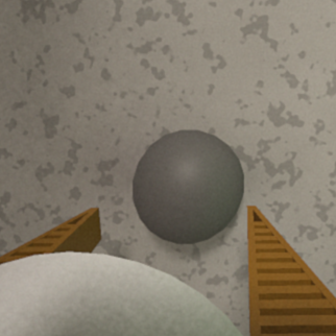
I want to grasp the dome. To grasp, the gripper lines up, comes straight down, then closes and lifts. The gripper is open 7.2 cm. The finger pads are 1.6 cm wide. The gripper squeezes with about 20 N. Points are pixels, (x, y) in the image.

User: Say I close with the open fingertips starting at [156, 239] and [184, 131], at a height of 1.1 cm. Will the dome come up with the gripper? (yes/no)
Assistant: yes
